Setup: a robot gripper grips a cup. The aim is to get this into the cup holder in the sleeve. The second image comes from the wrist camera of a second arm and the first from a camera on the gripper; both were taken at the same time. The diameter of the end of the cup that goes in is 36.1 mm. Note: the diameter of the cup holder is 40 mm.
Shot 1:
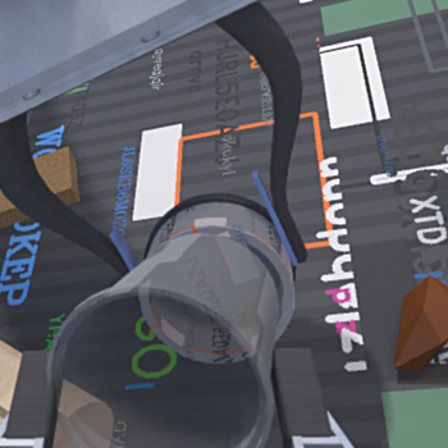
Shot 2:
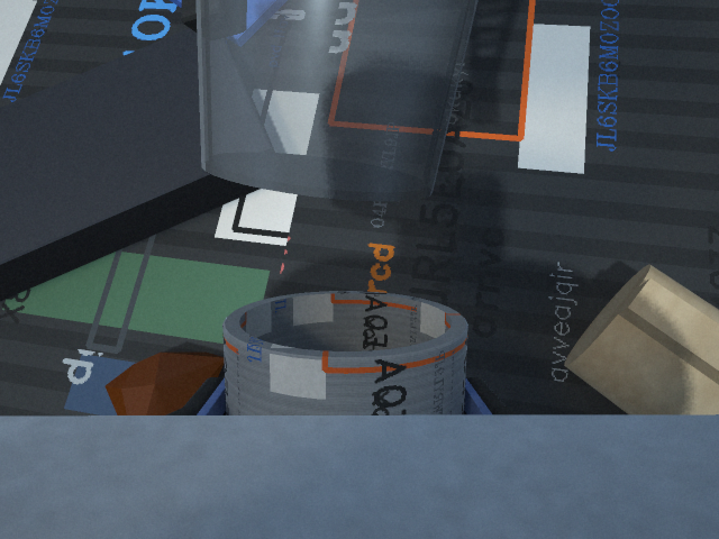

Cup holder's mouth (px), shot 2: (346, 316)
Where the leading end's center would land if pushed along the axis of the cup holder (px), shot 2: (320, 336)
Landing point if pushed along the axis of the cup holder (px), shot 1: (211, 257)
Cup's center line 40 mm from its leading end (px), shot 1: (162, 381)
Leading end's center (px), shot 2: (319, 175)
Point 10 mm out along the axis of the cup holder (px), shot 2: (346, 265)
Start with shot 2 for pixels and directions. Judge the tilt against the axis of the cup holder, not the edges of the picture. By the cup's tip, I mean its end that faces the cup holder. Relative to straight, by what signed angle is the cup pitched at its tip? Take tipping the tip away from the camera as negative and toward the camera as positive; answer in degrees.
-8°
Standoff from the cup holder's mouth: 27 mm
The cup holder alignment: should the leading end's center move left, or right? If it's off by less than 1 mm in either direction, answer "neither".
Right
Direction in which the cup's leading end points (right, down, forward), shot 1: [0.29, -0.28, 0.91]
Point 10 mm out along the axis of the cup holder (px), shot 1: (213, 314)
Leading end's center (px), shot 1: (206, 301)
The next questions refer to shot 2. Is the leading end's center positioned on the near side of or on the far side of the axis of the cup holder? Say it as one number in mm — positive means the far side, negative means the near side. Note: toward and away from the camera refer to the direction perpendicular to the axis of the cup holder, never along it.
-12
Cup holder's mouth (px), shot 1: (215, 298)
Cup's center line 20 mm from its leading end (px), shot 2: (333, 40)
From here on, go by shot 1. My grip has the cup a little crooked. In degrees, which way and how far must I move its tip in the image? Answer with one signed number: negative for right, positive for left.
10°
